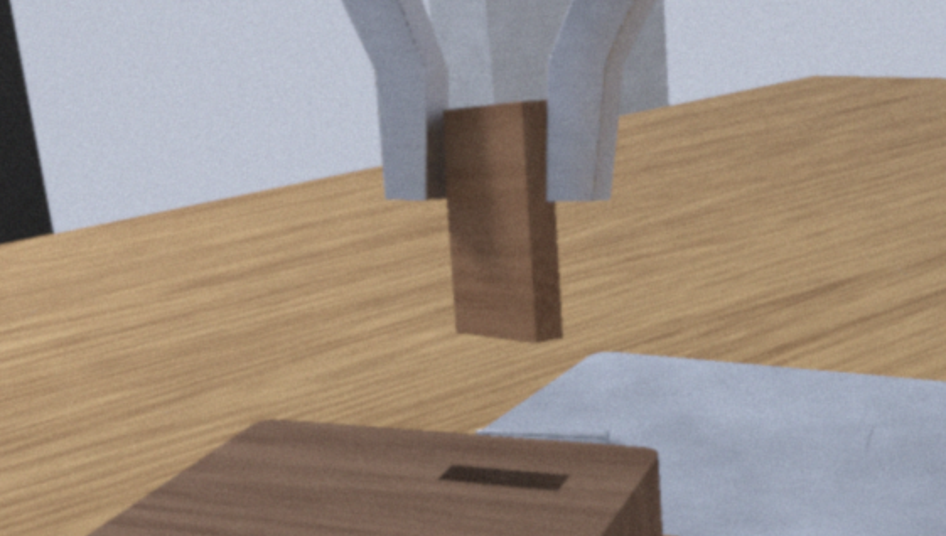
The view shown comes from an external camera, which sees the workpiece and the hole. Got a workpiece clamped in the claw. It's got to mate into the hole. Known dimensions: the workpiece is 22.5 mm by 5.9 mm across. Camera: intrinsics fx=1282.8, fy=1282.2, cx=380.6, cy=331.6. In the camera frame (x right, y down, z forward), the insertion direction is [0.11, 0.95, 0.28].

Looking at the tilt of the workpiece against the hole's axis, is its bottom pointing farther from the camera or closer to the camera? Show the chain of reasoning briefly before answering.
Bottom at (507, 335)
30 mm back along its center line: (496, 163)
If it were straight, that would be at (492, 166)
The difference has a component of 4.1 px farther from the camera
At about 0.96 px/mm, that's 4.1 / 0.96 = 4.3 mm
Its top leans asin(4.3 / 30) = 8° that way, so its bottom points closer to the camera
Answer: closer
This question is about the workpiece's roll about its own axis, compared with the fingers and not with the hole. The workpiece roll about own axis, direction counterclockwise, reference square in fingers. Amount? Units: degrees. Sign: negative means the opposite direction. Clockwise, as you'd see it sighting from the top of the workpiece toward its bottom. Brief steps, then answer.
Across its bottom, its midline runs from (494, 338) to (520, 333)
Square in the fingers, that would run from (501, 338) to (513, 332)
So it's rolled about 29° clockwise
Answer: -29
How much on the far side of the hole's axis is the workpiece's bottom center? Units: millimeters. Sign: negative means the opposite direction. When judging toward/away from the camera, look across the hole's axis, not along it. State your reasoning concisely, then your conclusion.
Bottom at (507, 335), hole at (503, 477)
Gap along the axis ≈ 28.5 mm
Pushed straight in, it lands at (520, 485)
Its miss has a component of 8.9 px closer to the camera
Scale that way ≈ 2.18 px/mm
Offset = 8.9 / 2.18 = 4.1 mm
Answer: -4.1
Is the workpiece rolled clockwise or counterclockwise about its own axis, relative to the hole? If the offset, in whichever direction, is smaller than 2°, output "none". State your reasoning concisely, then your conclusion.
Across its bottom, its midline runs from (494, 338) to (520, 333)
Matched to the hole, that would run from (501, 338) to (514, 332)
So it's rolled about 29° clockwise
Answer: clockwise
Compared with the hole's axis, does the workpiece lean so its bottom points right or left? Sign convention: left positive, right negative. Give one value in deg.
1
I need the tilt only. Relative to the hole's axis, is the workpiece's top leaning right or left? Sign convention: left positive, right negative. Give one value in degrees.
-1
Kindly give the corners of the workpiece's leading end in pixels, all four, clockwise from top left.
(456, 333), (481, 328), (563, 338), (536, 343)
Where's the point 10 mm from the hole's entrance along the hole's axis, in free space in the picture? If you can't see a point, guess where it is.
(498, 427)
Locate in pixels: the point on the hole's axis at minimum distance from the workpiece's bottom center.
(489, 330)
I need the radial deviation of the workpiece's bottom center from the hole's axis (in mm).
5.2
